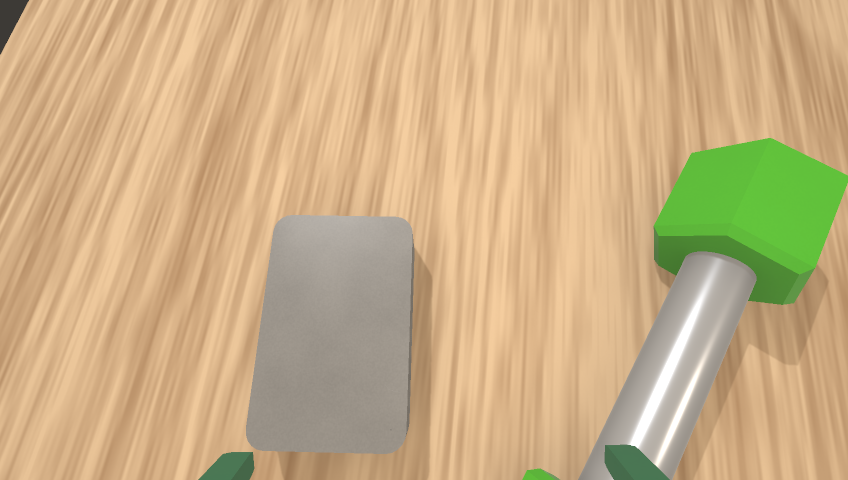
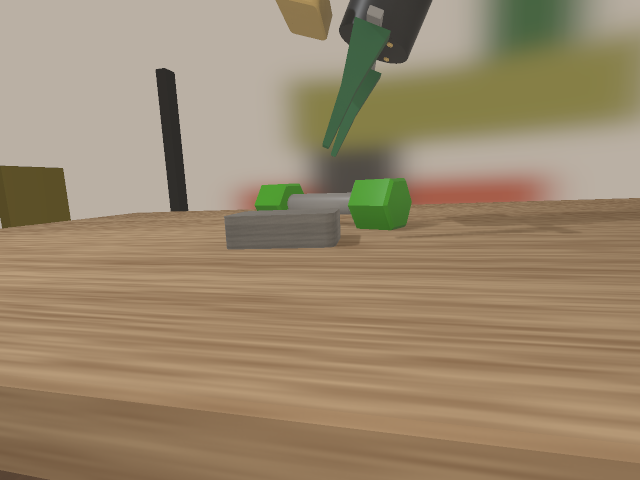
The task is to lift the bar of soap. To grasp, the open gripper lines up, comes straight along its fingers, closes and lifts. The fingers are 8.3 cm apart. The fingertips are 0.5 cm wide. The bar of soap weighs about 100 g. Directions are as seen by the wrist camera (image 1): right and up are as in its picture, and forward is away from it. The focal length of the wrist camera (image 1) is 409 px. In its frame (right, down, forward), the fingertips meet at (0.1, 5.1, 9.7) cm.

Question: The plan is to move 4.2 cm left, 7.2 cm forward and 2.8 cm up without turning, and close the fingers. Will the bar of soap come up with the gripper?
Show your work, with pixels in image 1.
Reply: Open fingertips: (224, 298) and (425, 294)
Their height above the table: 1.5 cm
Way in: clear.
The fingers overlap it by 1.3 cm from their tips.
Width at the pads: 5.6 cm
Once gripped, the pads press on it head-on.
Weight: about 100 g
Center of mass: (341, 327)
The pads can hold that.
Answer: Yes
